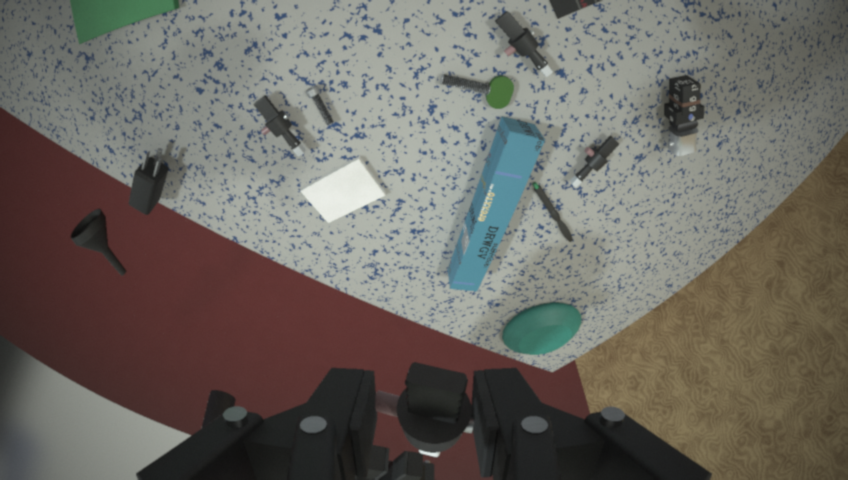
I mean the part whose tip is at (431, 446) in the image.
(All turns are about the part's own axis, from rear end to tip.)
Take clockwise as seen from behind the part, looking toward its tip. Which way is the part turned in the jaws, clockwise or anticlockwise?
Clockwise
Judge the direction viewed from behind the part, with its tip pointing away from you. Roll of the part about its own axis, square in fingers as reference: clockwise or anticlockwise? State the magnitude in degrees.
Clockwise, 15°
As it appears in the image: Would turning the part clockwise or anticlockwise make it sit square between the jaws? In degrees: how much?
Anticlockwise, 15°
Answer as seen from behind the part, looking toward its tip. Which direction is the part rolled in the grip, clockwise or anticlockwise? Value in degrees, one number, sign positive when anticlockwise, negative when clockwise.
-15
